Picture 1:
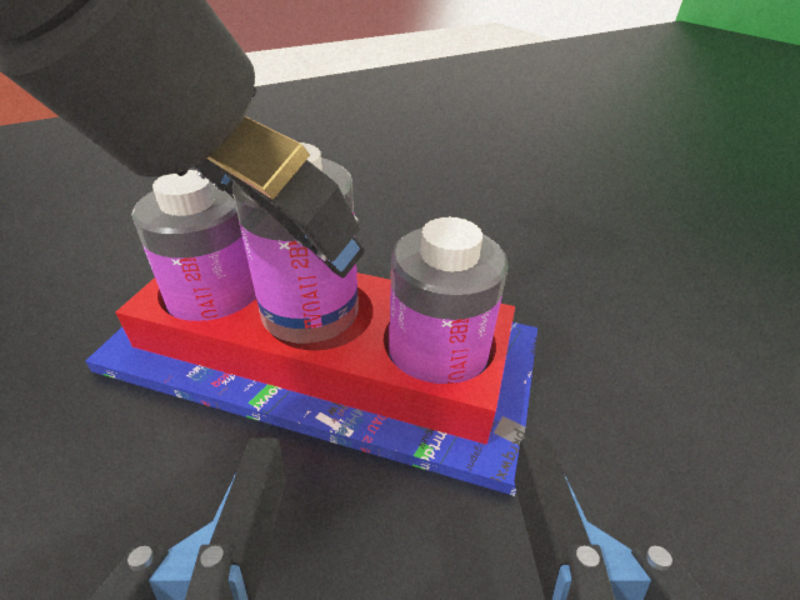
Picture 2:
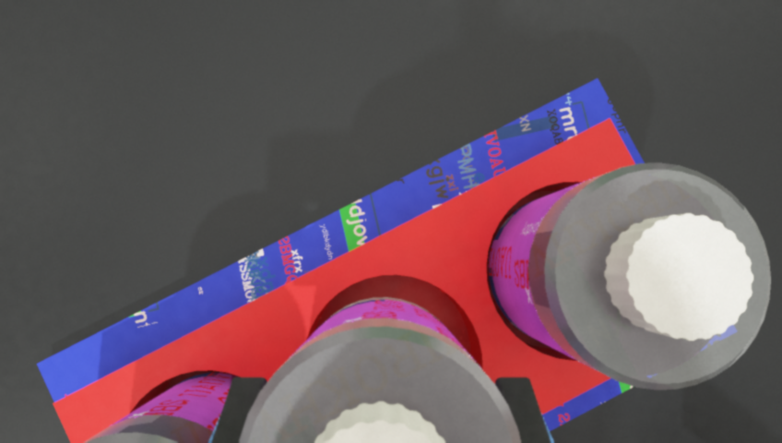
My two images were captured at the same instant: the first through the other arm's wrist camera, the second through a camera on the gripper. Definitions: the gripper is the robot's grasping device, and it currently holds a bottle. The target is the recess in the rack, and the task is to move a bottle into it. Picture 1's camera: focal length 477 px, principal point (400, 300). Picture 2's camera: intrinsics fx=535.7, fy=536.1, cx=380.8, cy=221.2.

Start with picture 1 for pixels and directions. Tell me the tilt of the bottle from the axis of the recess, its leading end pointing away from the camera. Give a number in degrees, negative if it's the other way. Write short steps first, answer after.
Leading end at (310, 311)
30 mm back along its center line: (305, 270)
If it were straight, that would be at (305, 270)
The difference has a component of 0.3 px away from the camera
At about 1.09 px/mm, that's 0.3 / 1.09 = 0.3 mm
Its back end leans asin(0.3 / 30) = 1° that way, so its leading end points towards the camera
Answer: -1
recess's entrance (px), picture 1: (319, 311)
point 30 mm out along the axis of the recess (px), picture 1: (315, 271)
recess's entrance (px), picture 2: (392, 365)
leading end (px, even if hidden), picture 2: (383, 378)
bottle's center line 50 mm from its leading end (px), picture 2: (381, 422)
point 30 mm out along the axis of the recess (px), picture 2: (394, 385)
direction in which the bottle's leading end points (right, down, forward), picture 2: [0.01, 0.07, 1.00]
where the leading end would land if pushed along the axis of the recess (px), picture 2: (383, 377)
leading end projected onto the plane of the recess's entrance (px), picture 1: (310, 312)
